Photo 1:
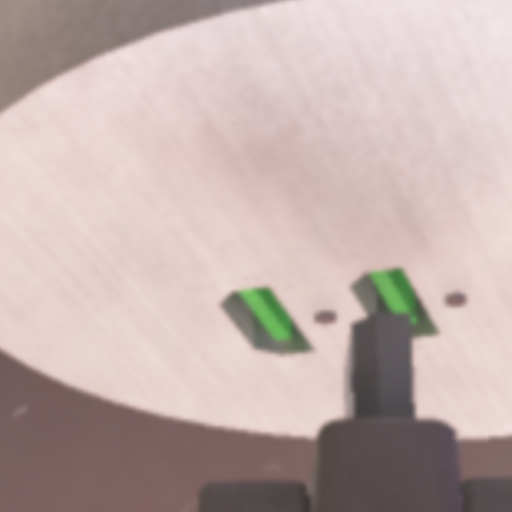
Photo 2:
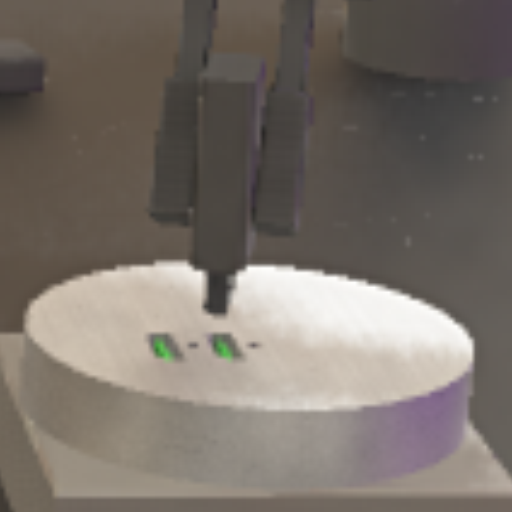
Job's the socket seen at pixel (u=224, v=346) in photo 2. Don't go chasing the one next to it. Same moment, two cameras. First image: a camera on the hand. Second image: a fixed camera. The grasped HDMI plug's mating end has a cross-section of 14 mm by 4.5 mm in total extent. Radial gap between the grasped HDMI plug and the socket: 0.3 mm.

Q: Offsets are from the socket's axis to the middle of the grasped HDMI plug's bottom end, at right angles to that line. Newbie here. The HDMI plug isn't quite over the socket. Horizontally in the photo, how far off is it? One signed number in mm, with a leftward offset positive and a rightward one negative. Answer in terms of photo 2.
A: +1.7 mm
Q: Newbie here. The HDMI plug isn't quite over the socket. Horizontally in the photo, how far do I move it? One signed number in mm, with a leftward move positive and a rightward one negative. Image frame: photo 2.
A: -1.7 mm
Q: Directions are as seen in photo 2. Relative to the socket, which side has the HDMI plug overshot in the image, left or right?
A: Left
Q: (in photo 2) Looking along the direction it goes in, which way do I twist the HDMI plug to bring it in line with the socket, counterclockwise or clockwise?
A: Twist it 18° counterclockwise.
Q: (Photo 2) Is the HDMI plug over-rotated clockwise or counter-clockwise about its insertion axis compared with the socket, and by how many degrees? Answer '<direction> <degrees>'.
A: clockwise 18
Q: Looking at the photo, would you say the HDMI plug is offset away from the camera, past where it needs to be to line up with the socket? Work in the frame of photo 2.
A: Yes
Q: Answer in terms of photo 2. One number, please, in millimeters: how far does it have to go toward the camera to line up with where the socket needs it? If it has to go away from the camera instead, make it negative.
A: +6.4 mm
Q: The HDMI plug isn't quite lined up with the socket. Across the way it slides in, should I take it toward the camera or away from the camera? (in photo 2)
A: toward
